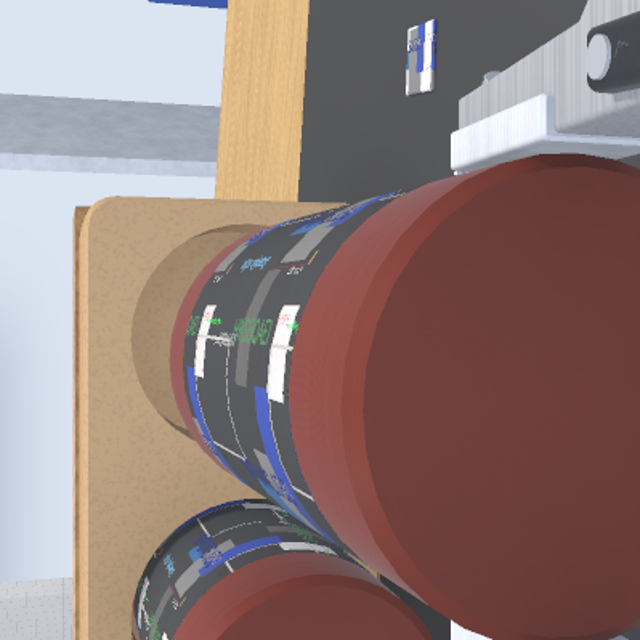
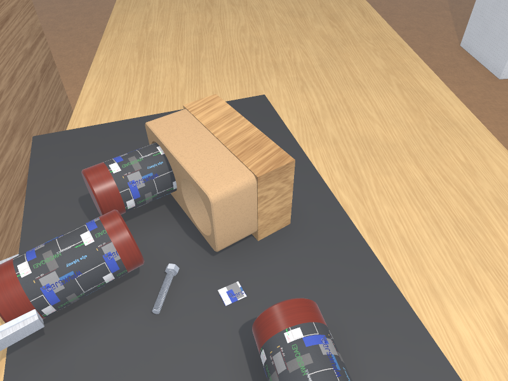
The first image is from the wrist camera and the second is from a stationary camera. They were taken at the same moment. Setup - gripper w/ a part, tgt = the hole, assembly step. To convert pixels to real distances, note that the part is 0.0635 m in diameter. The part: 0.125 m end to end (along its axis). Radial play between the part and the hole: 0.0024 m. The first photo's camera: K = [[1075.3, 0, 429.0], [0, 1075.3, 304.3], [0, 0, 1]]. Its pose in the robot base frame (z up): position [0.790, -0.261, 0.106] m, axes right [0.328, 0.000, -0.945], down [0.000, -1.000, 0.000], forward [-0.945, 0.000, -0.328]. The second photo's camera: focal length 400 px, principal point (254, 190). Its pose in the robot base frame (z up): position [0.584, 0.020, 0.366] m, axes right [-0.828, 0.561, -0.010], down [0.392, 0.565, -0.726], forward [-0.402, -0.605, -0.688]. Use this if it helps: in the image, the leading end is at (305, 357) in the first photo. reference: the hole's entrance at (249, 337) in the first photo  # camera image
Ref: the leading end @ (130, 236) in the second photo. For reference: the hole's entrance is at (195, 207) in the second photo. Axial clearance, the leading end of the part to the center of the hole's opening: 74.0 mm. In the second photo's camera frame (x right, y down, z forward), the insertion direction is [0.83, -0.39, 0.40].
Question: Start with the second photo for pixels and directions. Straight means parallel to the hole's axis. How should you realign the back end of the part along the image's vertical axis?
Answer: Tilt it up
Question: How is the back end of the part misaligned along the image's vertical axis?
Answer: Tilted down
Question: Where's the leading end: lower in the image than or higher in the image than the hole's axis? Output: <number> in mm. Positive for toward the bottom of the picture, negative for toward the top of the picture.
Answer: -1.3
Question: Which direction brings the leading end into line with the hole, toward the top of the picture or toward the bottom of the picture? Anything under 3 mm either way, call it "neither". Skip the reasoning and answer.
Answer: neither
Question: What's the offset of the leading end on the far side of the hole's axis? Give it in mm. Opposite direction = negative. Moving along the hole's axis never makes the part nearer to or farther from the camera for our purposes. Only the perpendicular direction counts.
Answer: 2.1
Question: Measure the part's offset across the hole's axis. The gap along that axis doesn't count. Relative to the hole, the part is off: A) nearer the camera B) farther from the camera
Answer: B
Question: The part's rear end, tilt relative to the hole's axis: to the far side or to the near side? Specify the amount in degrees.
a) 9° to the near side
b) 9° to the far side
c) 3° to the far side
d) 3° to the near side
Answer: c
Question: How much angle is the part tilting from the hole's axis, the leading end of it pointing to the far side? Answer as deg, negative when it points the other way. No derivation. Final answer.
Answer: -3
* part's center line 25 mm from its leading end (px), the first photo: (338, 362)
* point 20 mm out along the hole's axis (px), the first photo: (261, 340)
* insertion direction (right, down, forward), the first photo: [-0.33, 0.00, 0.94]
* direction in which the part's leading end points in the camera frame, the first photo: [-0.39, 0.00, 0.92]
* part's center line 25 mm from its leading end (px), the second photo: (107, 248)
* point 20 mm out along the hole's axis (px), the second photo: (179, 215)
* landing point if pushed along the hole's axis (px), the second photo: (194, 206)
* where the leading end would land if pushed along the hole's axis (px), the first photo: (251, 345)
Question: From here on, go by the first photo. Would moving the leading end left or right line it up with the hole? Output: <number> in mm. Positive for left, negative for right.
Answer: 0.7
